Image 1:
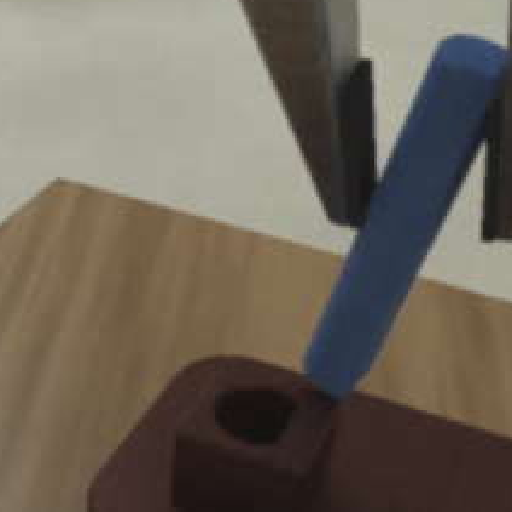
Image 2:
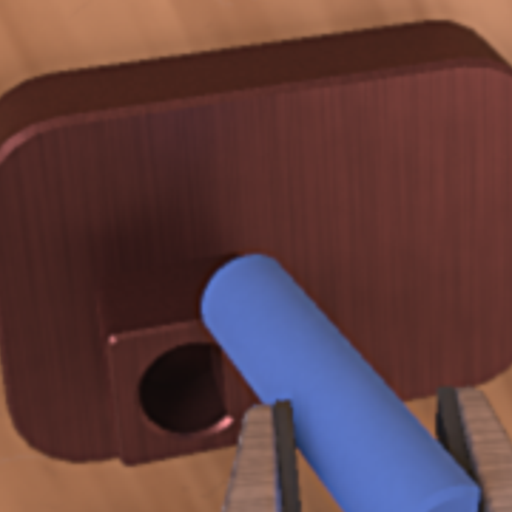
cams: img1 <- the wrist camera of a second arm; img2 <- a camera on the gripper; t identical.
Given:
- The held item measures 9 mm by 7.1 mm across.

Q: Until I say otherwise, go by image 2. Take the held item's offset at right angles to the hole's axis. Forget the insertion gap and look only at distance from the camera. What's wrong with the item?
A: Too close to the camera.

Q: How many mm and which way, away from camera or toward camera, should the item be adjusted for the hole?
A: 8.8 mm away from the camera.

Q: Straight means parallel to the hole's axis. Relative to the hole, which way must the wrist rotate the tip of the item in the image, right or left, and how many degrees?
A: Right, 11.0 degrees

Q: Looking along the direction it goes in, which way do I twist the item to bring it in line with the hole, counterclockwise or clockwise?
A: Twist it 7.8° counterclockwise.

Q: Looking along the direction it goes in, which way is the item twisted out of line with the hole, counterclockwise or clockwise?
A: It's twisted 7.8° clockwise out of line.

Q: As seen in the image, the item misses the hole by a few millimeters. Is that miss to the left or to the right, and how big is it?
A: To the right, 7.5 mm

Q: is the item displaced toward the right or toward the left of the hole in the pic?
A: toward the right

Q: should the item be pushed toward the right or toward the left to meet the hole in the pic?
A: toward the left
